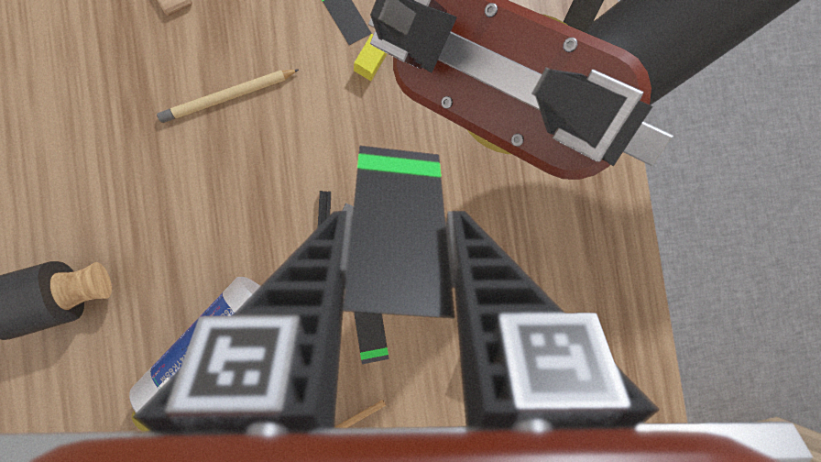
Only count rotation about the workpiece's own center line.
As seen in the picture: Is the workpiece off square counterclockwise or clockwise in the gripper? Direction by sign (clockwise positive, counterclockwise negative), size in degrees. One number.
8.0
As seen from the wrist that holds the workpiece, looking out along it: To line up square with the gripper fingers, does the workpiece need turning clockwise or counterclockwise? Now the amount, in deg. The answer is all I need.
counterclockwise, 8.0 degrees
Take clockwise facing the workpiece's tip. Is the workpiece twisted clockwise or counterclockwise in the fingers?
counterclockwise
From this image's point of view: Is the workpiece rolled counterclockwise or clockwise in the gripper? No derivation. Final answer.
clockwise
